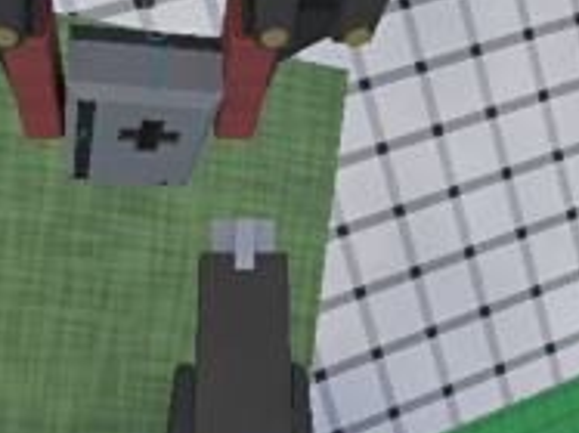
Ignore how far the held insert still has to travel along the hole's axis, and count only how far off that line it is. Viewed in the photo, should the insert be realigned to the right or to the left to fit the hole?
Left
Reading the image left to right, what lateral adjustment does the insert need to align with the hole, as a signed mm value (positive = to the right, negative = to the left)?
-18.4 mm
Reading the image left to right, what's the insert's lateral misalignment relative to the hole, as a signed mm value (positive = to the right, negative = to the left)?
+18.4 mm
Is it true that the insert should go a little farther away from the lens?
Yes
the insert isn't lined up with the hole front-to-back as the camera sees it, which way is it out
forward, toward the camera
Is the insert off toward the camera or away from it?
toward
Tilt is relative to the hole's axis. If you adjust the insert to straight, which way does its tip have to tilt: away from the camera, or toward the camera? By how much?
Away from the camera, 20.5 degrees
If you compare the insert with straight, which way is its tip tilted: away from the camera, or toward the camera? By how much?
Toward the camera, 20.5 degrees
